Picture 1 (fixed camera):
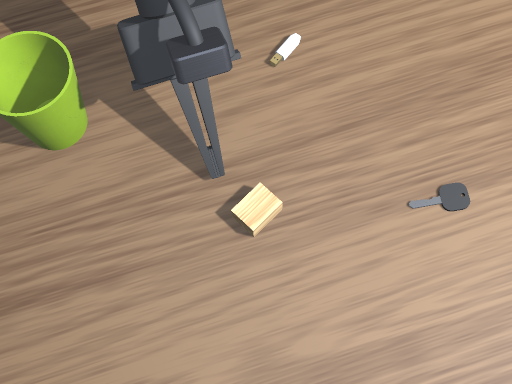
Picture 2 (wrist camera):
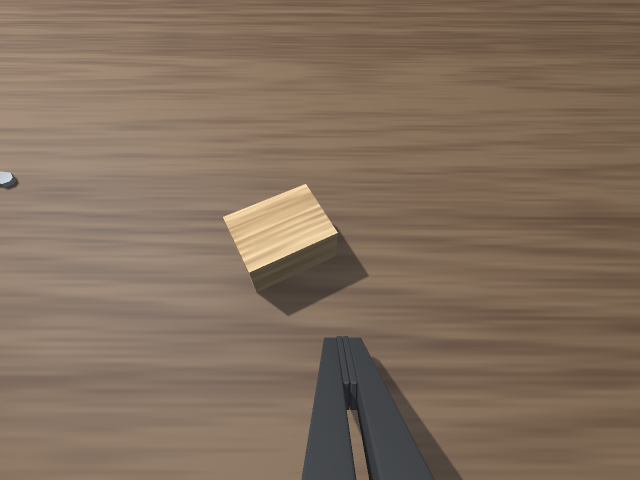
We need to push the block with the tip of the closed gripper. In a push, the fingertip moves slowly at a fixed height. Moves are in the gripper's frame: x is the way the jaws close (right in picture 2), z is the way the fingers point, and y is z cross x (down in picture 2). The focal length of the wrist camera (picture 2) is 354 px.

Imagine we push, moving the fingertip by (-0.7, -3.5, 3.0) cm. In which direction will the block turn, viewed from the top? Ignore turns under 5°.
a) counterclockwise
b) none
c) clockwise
a
